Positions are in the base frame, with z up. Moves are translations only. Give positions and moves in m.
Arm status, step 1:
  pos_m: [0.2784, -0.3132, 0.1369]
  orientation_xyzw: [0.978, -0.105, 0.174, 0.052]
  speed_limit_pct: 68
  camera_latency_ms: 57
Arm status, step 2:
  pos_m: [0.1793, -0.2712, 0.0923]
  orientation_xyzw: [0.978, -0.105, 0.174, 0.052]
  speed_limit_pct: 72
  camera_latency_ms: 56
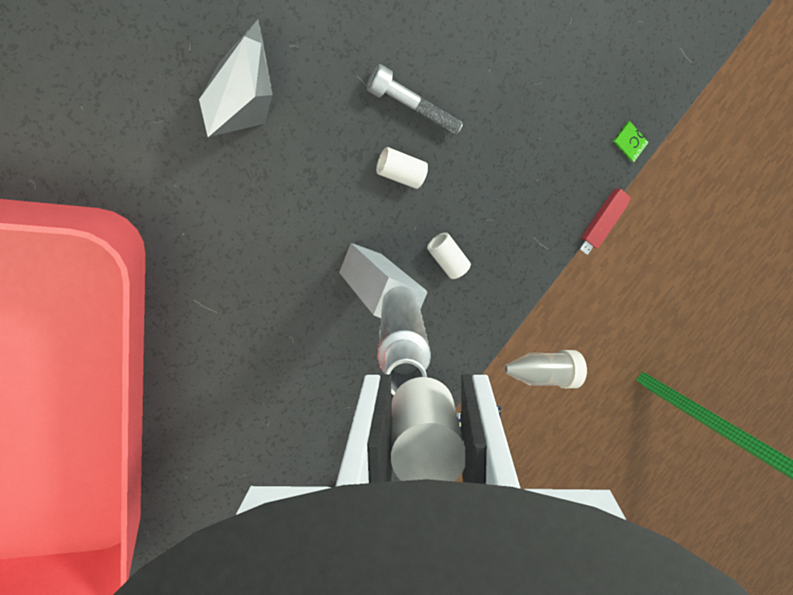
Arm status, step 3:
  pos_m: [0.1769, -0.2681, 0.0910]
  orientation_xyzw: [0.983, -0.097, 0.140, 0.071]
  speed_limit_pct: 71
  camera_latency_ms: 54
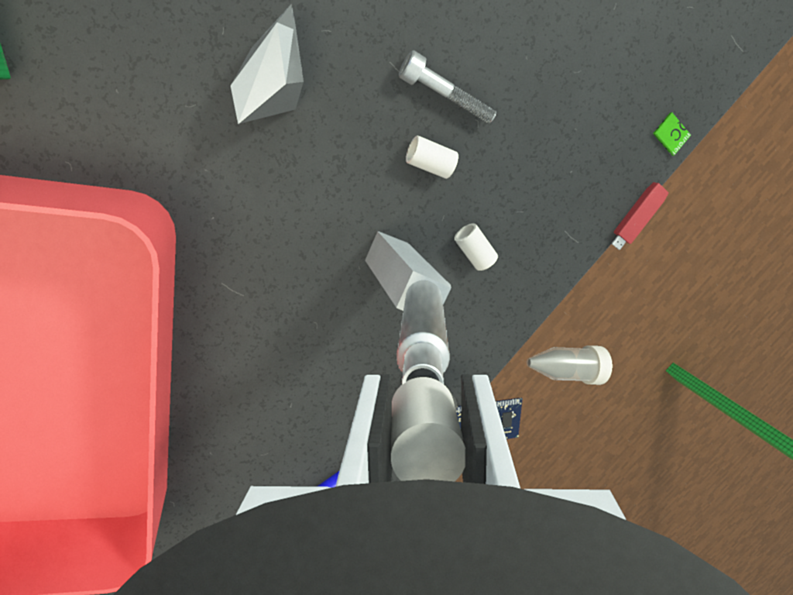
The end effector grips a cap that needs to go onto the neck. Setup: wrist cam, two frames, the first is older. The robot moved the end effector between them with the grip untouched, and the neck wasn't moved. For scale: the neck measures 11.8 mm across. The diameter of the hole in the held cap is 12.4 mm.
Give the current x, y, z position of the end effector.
[0.1769, -0.2681, 0.0910]
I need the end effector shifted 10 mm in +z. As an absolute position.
[0.1769, -0.2681, 0.1010]
